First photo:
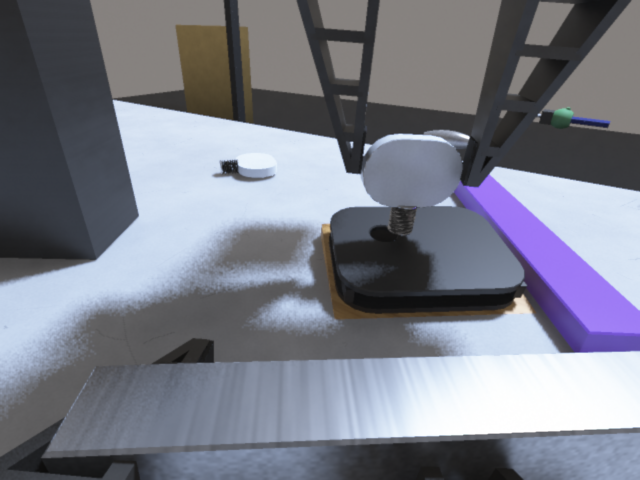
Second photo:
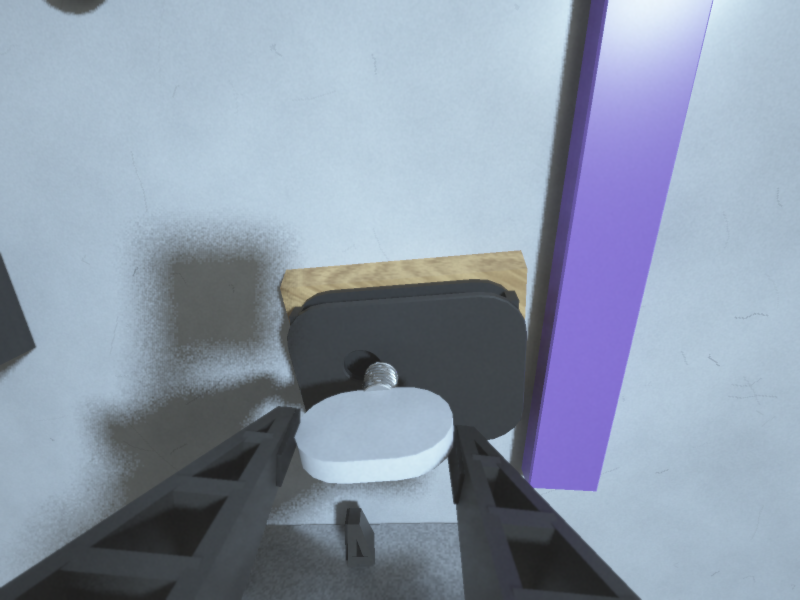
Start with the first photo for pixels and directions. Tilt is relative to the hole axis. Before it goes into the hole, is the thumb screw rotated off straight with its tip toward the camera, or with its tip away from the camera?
It's rotated with its tip toward the camera.
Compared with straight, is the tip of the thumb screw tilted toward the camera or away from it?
The tip is tilted 7° toward the camera.
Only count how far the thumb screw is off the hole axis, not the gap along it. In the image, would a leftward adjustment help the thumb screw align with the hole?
Yes
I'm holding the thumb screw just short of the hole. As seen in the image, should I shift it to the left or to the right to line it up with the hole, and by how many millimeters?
To the left, 6 mm
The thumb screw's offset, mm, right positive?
6 mm
